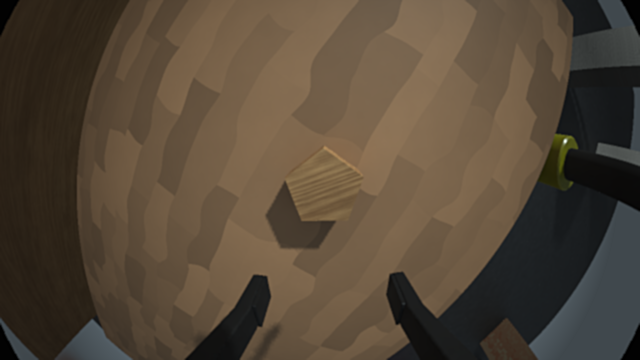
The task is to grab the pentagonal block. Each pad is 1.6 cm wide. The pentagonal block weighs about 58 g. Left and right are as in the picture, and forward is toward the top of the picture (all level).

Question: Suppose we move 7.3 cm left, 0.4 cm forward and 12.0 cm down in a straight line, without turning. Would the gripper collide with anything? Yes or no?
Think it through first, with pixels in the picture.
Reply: Path of the gripper's tip: (328, 287) to (258, 204)
Height above the table: 11.9 cm to 0.0 cm
After 10.3 cm, a finger hits the pentagonal block at (304, 220).
Answer: Yes
